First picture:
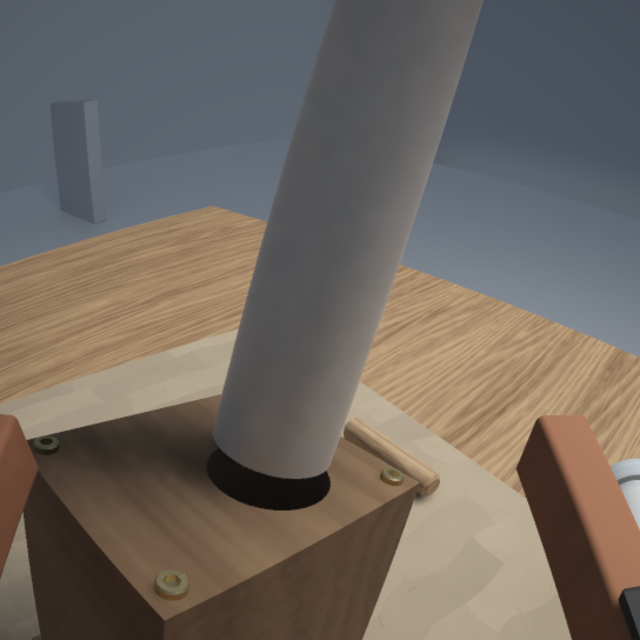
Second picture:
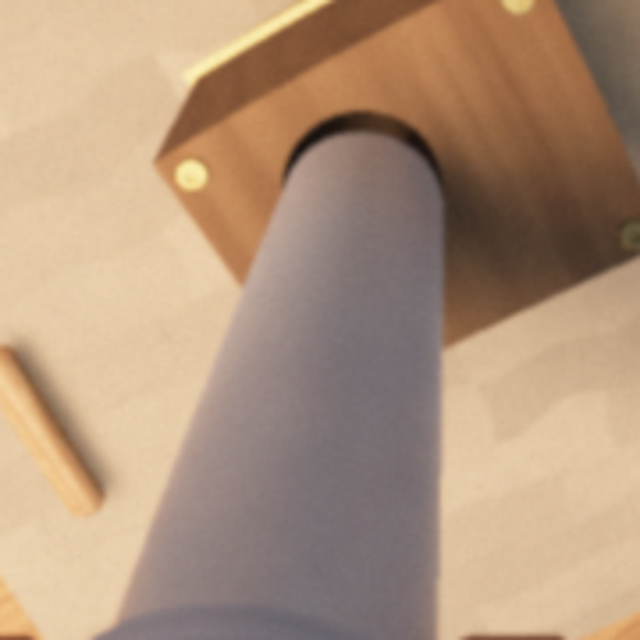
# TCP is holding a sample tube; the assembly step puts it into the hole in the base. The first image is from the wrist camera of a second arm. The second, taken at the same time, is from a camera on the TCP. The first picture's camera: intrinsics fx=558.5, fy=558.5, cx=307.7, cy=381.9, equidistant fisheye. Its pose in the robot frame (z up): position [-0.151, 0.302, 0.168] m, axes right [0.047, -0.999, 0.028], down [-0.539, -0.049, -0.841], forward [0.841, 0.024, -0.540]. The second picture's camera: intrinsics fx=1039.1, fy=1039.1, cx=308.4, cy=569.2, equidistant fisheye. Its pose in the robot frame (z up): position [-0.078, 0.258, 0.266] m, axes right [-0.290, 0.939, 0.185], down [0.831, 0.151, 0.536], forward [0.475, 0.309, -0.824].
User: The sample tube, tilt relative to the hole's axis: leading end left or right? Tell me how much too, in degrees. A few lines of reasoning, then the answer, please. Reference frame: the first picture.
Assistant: Leading end at [271, 447]
50 mm back along its center line: [334, 239]
If it were straight, that would be at [312, 234]
The difference has a component of 22.3 px right
At about 4.87 px/mm, that's 22.3 / 4.87 = 4.6 mm
Its tail end leans asin(4.6 / 50) = 5° that way, so its leading end points left
Final answer: Left, 5 deg
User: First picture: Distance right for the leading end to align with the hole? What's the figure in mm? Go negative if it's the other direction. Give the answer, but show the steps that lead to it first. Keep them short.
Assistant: Leading end at [271, 447], hole at [269, 472]
Gap along the axis ≈ 6.1 mm
Pushed straight in, it lands at [267, 468]
Its miss has a component of 2.2 px left
Scale that way ≈ 4.19 px/mm
Offset = 2.2 / 4.19 = 0.5 mm
Final answer: 0.5
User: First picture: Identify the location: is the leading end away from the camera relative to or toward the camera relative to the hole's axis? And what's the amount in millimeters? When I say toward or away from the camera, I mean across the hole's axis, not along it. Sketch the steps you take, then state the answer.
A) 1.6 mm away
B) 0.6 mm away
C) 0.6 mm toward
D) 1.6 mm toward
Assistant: The first picture: leading end at [271, 447], hole at [269, 472]
The second picture: leading end at [363, 205], hole at [362, 186]
Let g be the gap along the axis, d the offset away from the first picture's camera, and s the offset to the right in the first picture
s ≈ -0.5 mm
In the first picture it looks 6.0 mm out along the axis: 0.85 g + 0.53 d = 6.0
In the second picture it looks 3.6 mm out along the axis: 0.33 g + 0.86 d - 0.39 s = 3.6
Solving: g = 6.0 mm, d = 1.6 mm
Final answer: A
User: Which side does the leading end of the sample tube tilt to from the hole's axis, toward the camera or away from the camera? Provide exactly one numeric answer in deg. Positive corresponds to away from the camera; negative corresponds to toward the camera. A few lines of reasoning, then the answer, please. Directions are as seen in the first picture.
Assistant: If it were straight, the sample tube would be seen about 60° from end-on
It's seen about 62° from end-on
Its tail end leans 62 - 60 = 2° away from the camera, so its leading end points toward the camera
Final answer: -2
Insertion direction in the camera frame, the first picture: [-0.19, 0.91, 0.38]
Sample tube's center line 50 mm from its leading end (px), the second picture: [339, 324]
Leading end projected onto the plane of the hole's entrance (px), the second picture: [362, 194]
